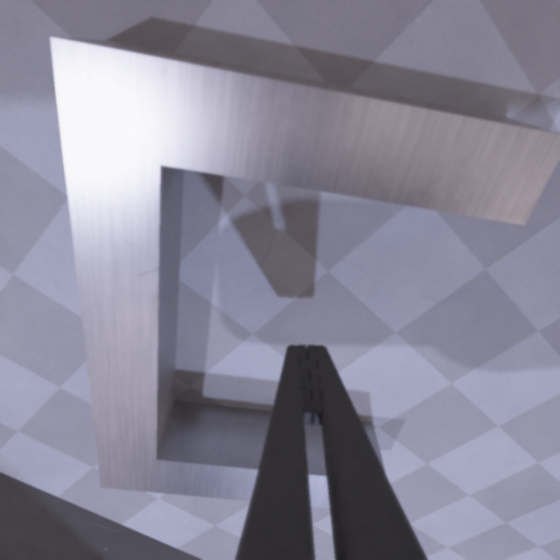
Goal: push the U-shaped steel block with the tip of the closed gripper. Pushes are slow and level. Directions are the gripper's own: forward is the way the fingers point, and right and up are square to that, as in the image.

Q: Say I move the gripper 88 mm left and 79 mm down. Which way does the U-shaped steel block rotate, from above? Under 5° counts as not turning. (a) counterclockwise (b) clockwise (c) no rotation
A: b
